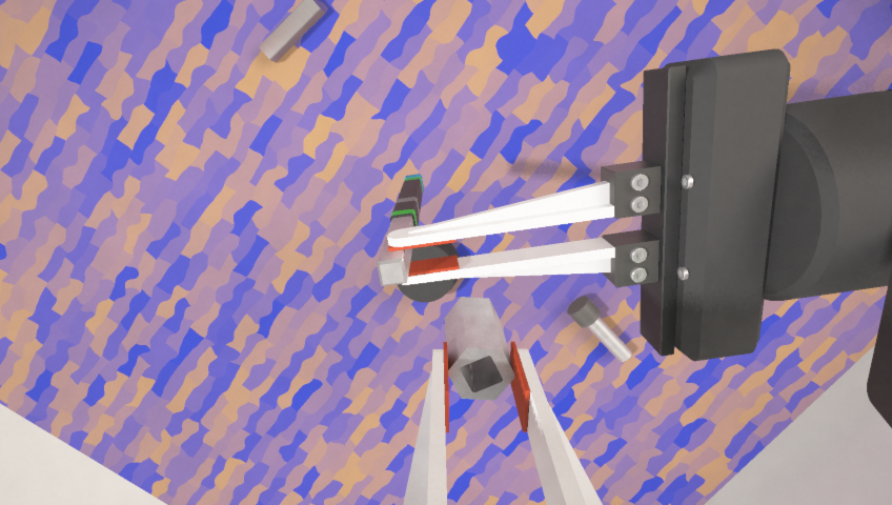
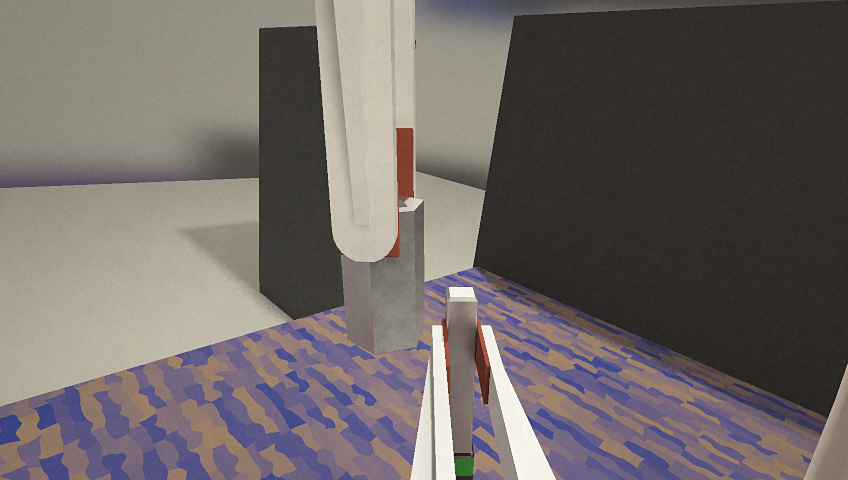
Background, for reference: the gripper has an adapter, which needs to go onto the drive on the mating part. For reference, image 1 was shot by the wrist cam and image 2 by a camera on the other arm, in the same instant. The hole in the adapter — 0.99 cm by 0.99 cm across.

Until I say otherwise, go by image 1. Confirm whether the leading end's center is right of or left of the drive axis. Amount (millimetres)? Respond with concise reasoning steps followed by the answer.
Leading end at (472, 319), drive at (391, 273)
Gap along the axis ≈ 0.6 mm
Pushed straight on, it lands at (472, 318)
Its miss has a component of 81.3 px right
Scale that way ≈ 2.82 px/mm
Offset = 81.3 / 2.82 = 28.8 mm
So: right, 28.8 mm
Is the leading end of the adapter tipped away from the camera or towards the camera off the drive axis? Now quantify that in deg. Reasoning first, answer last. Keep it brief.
If it were straight, the adapter would be seen about 28° from end-on
It's seen about 28° from end-on
Its back end leans 28 - 28 = 0°
So: 0 degrees
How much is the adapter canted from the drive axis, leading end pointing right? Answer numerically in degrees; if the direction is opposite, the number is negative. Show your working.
Leading end at (472, 319)
30 mm back along its center line: (480, 366)
If it were straight, that would be at (479, 366)
The difference has a component of 0.4 px right
At about 3.34 px/mm, that's 0.4 / 3.34 = 0.1 mm
Its back end leans asin(0.1 / 30) = 0° that way
So: 0
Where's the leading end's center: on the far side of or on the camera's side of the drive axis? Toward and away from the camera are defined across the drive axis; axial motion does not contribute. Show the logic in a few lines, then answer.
Image 1: leading end at (472, 319), drive at (391, 273)
Image 2: leading end at (387, 333), drive at (461, 291)
Let g be the gap along the axis, d the offset away from image 1's camera, and s the offset to the right in image 1
s ≈ 28.8 mm
In image 1 it looks 9.1 mm out along the axis: 0.38 g + 0.9 d - 0.22 s = 9.1
In image 2 it looks -11.3 mm out along the axis: 0.91 g + 0.02 d - 0.42 s = -11.3
Solving: g = 0.5 mm, d = 16.9 mm
So: far side
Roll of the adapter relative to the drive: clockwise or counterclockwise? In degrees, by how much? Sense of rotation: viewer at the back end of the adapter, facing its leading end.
counterclockwise, 18 degrees
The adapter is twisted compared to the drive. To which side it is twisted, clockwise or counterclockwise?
Counterclockwise
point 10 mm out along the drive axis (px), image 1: (389, 285)
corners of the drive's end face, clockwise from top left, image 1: (378, 264), (401, 261), (404, 282), (382, 285)
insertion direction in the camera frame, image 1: [-0.02, -0.34, 0.94]
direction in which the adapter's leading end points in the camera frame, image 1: [-0.02, -0.34, 0.94]
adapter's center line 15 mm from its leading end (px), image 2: (384, 279)
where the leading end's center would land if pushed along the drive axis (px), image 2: (387, 335)
